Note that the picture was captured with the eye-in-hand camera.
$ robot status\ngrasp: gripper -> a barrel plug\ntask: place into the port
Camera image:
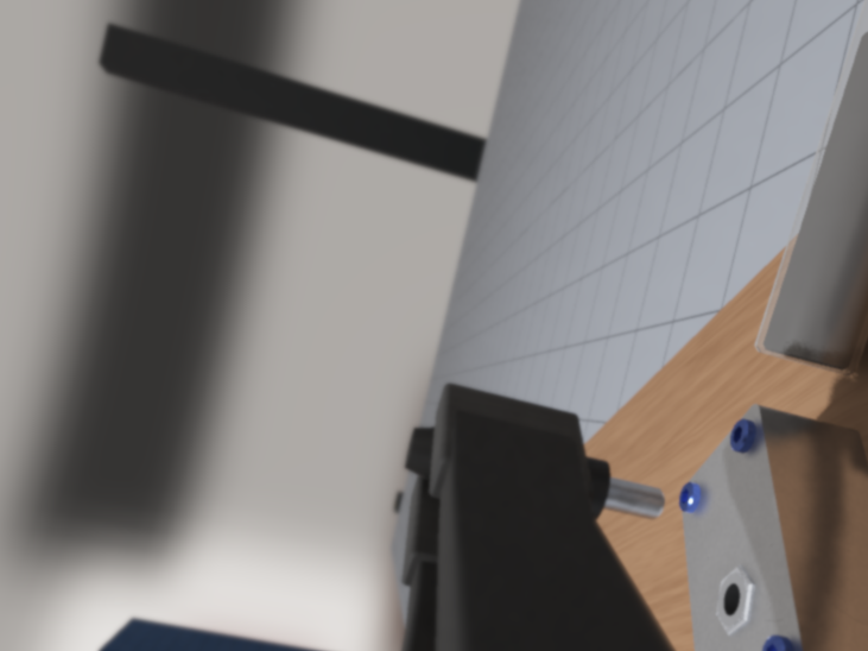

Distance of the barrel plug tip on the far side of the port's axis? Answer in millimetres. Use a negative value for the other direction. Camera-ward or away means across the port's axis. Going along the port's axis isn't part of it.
-10
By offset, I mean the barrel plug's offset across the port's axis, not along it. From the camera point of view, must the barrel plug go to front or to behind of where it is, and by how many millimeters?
To behind, 10 mm
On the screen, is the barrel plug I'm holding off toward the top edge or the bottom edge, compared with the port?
top
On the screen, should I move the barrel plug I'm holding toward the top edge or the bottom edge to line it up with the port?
bottom
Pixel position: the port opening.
(731, 599)
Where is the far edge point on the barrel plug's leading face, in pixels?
(655, 504)
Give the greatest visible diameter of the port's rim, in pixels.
33
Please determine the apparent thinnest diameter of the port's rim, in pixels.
16
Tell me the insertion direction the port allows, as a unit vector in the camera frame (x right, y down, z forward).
[0.96, 0.22, 0.19]
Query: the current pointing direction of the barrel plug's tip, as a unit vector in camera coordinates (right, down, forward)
[0.96, 0.22, 0.19]
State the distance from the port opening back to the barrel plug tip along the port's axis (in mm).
22
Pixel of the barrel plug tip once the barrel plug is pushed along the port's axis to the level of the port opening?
(774, 531)
